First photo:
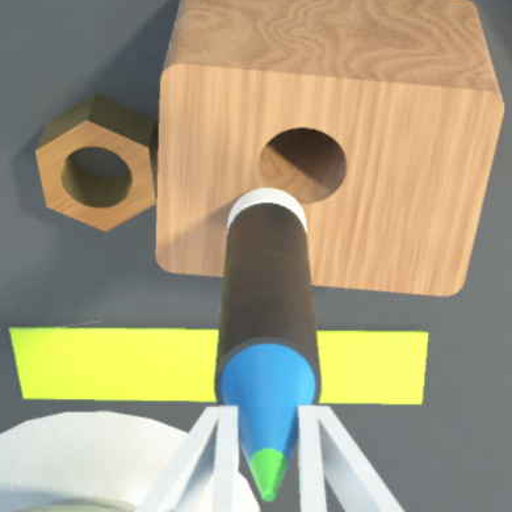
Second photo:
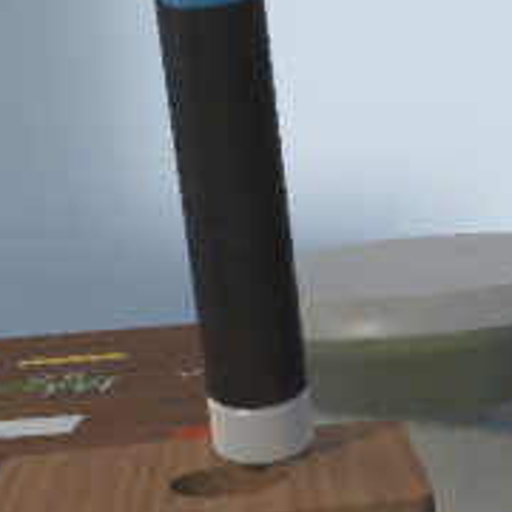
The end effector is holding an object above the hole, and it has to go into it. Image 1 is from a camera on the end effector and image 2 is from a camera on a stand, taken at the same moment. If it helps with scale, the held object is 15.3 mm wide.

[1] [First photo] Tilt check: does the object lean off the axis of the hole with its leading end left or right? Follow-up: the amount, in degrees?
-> left, 2°

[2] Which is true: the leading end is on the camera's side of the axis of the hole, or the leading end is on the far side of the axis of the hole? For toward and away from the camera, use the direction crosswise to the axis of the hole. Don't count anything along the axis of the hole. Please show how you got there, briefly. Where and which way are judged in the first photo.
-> The first photo: leading end at (266, 223), hole at (302, 166)
The second photo: leading end at (264, 442), hole at (228, 480)
Let g be the gap along the axis, d the offset away from the first photo's camera, and s the offset to the right in the first photo
s ≈ -6.5 mm
In the first photo it looks 11.3 mm out along the axis: 0.51 g + 0.86 d + 0.03 s = 11.3
In the second photo it looks 5.0 mm out along the axis: 0.97 g + 0.25 d - 0.01 s = 5.0
Solving: g = 1.9 mm, d = 12.2 mm
Answer: far side

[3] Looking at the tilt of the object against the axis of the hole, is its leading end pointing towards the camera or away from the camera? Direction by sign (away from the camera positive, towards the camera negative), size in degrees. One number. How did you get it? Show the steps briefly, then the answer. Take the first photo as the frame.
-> Leading end at (266, 223)
50 mm back along its center line: (267, 326)
If it were straight, that would be at (255, 394)
The difference has a component of 60.9 px towards the camera
At about 4.75 px/mm, that's 60.9 / 4.75 = 12.8 mm
Its tail end leans asin(12.8 / 50) = 15° that way, so its leading end points away from the camera
Answer: 15
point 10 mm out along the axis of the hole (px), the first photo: (301, 194)
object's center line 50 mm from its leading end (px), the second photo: (226, 132)
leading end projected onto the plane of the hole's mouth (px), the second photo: (265, 454)
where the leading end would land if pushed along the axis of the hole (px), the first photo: (267, 218)

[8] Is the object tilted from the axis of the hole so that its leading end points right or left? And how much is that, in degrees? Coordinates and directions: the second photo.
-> right, 1°

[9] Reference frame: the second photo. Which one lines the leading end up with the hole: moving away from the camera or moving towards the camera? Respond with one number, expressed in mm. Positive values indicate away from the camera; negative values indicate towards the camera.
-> -12.5

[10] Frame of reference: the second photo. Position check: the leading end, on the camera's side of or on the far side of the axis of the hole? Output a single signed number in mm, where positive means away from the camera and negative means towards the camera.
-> 12.5
